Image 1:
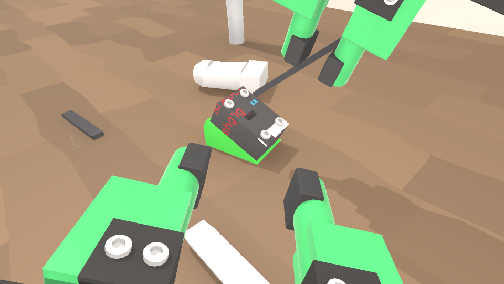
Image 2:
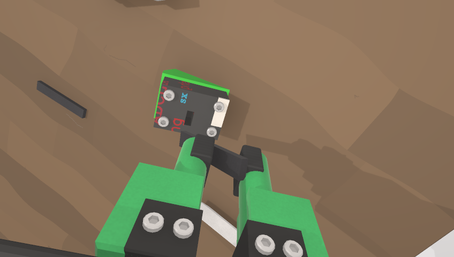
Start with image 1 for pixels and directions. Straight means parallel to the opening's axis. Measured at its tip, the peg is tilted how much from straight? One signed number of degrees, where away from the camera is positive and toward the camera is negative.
-12°
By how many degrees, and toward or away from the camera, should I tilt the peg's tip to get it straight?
12 degrees, away from the camera.
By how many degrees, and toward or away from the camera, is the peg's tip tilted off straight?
12 degrees, toward the camera.
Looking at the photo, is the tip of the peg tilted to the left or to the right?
To the left.
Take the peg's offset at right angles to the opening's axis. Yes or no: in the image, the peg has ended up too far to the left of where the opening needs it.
Yes
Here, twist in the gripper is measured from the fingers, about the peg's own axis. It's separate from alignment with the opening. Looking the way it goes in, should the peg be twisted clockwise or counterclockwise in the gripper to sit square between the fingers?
It should be twisted clockwise in the gripper.
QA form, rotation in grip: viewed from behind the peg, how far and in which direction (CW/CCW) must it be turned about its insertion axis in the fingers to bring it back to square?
7° CW
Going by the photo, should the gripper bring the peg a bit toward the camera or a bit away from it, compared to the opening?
A bit away from the camera, 3.3 mm.
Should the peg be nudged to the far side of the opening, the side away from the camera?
Yes
